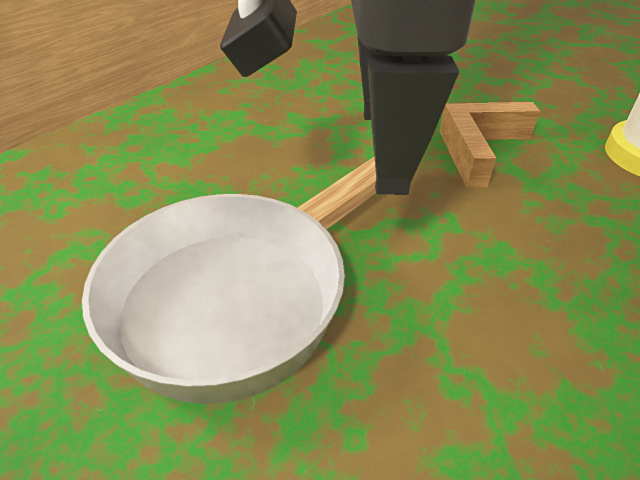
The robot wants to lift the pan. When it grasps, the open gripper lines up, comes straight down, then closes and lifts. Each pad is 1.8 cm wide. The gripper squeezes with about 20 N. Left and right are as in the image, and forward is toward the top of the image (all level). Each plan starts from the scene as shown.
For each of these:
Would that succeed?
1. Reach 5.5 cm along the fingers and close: No
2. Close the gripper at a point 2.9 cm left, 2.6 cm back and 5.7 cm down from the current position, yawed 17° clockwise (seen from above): No
